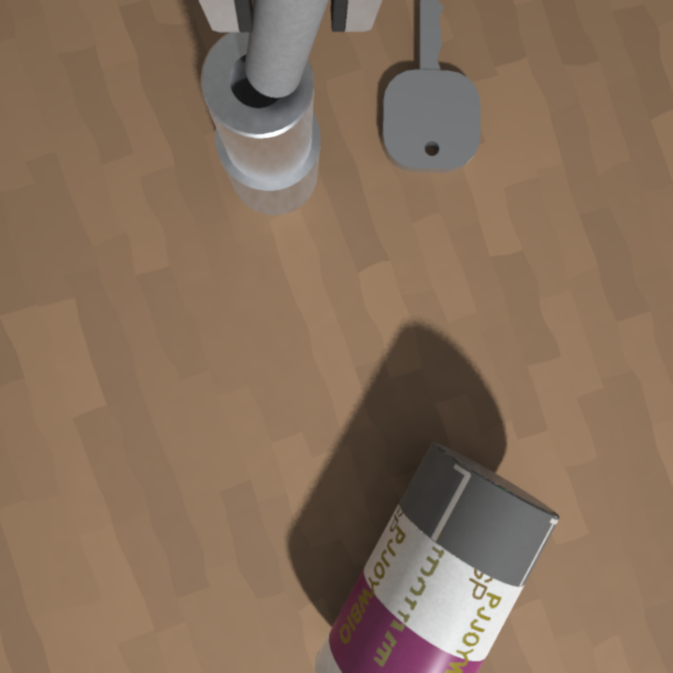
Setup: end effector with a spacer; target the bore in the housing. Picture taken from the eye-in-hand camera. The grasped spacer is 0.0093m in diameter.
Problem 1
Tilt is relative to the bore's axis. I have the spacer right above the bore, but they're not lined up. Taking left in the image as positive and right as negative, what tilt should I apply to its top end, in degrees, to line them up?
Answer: 11°
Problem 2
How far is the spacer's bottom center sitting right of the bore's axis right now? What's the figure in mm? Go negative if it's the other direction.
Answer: 2.9
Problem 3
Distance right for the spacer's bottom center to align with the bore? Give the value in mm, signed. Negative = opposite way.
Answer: -2.9
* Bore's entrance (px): [257, 80]
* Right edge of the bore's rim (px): [285, 76]
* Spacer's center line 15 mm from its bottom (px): [287, 11]
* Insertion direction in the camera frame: [-0.05, 0.00, 1.00]
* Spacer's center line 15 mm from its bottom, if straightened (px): [267, 12]
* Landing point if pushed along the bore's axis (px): [274, 78]
